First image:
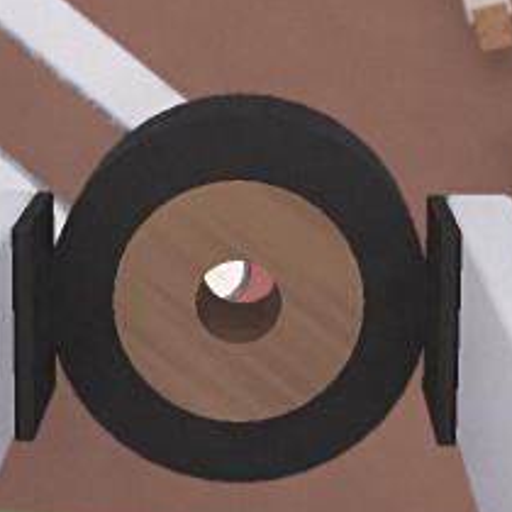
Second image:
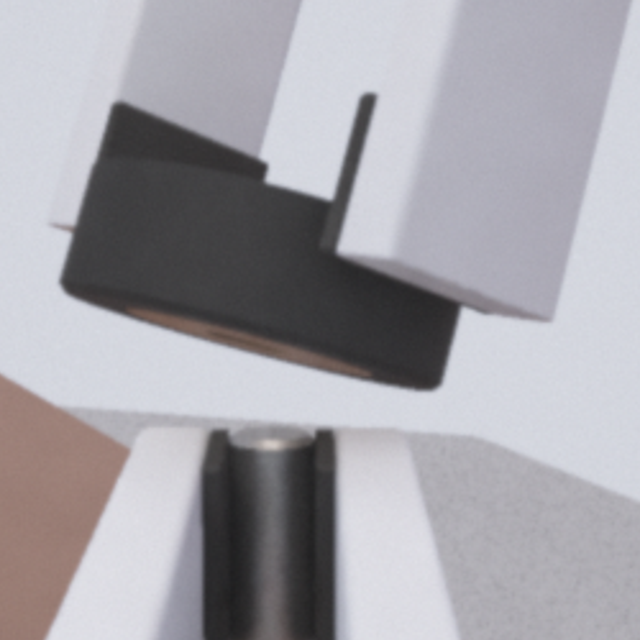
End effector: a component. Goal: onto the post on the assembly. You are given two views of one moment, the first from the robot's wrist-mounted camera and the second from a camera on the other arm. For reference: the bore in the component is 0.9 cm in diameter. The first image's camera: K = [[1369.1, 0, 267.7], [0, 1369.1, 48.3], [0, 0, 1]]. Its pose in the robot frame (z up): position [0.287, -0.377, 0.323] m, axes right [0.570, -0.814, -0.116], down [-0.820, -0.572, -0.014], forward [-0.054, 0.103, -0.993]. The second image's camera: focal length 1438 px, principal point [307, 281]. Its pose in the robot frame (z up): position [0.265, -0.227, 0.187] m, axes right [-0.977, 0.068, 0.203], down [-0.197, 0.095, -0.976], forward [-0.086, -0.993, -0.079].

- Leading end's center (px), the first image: [241, 264]
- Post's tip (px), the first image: [212, 267]
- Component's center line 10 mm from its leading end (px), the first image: [239, 293]
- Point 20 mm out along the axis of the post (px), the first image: [205, 262]
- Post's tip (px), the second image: [271, 433]
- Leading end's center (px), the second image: [248, 343]
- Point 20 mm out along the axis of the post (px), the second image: [271, 234]
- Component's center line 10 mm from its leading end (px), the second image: [274, 249]
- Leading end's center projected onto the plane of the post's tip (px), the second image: [249, 427]
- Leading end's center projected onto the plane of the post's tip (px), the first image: [242, 266]
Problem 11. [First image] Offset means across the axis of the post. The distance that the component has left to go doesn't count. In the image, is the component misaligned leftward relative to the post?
No
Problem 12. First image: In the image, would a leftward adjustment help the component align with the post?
Yes
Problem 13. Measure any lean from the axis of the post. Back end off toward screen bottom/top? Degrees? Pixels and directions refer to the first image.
Toward screen bottom, 19°
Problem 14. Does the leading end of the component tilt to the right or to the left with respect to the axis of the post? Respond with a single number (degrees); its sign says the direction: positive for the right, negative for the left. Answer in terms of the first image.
+1
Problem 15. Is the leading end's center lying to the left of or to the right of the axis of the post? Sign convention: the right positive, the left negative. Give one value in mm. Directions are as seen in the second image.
-2.3
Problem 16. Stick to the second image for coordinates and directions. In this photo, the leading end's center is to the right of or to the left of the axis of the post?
Left
